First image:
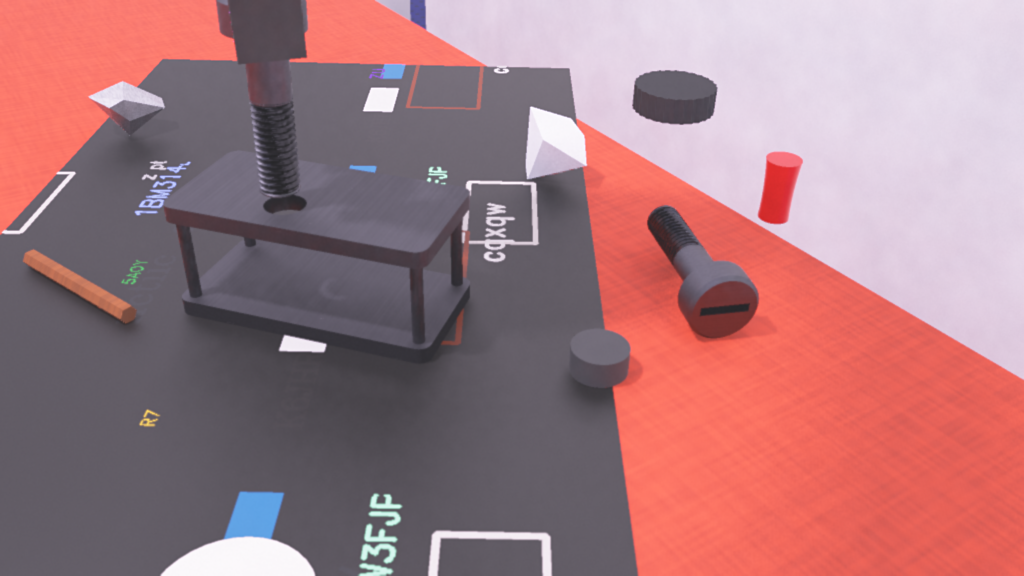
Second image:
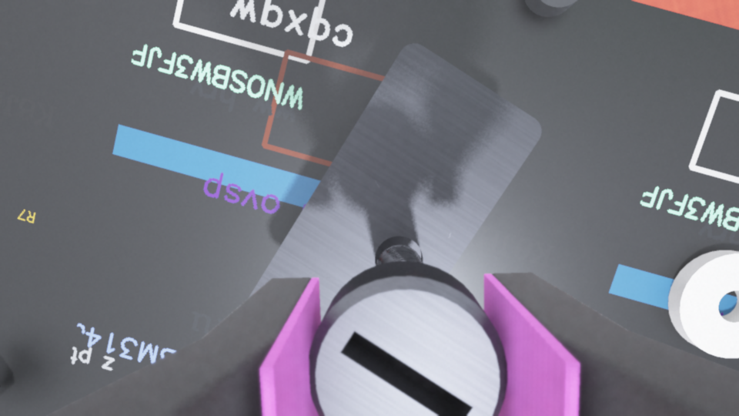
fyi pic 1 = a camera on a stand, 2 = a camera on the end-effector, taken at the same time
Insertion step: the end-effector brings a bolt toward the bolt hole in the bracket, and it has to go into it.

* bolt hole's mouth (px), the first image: (285,204)
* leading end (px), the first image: (280,189)
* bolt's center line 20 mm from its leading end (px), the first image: (275,141)
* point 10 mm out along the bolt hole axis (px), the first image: (282,181)
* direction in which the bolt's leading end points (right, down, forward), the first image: [-0.04, 0.85, 0.52]
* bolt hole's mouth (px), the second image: (398,259)
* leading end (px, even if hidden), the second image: (399,267)
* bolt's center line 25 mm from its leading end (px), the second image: (400,288)
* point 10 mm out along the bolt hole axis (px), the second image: (399,266)
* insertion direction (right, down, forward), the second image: [0.04, -0.10, 0.99]
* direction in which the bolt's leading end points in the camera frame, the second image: [0.06, -0.08, 1.00]
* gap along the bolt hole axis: 6.6 mm
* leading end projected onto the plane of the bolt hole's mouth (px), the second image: (399,263)
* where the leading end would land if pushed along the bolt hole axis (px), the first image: (282,204)
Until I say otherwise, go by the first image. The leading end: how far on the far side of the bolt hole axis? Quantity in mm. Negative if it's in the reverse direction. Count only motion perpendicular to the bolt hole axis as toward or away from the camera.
-0.1
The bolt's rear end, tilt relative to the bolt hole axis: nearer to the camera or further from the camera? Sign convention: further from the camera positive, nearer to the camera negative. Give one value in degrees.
+1
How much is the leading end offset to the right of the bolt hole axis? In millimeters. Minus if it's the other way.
-1.2
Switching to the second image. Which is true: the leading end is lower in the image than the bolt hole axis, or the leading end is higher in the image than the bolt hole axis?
lower
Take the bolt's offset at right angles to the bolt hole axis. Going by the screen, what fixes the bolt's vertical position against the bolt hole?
Bring it higher
